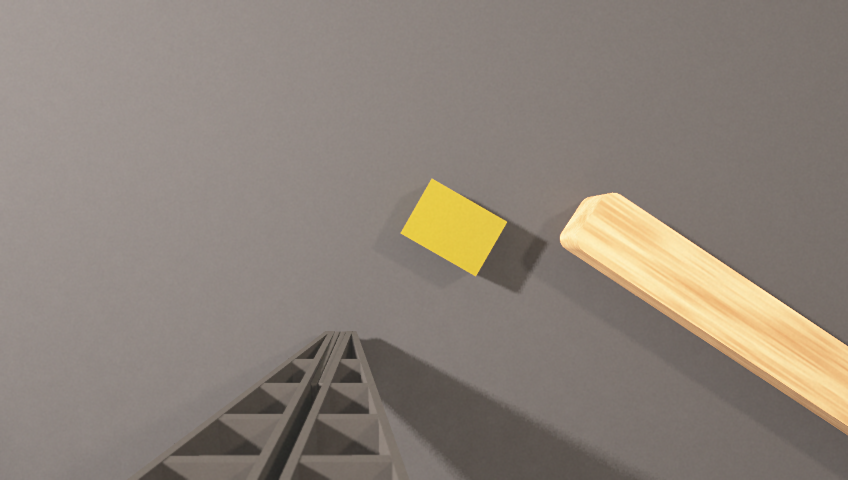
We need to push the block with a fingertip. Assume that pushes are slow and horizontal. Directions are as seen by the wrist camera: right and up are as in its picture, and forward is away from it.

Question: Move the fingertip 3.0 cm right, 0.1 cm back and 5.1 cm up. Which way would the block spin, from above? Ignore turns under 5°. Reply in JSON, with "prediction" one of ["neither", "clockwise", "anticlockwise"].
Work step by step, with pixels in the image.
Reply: The push goes from [341, 345] to [423, 203].
In the image, it goes mostly up.
The center of mass is at [452, 227].
The push's line passes left of the center of mass.
Pushing up, left of the center of mass, turns it clockwise.
Answer: {"prediction": "clockwise"}
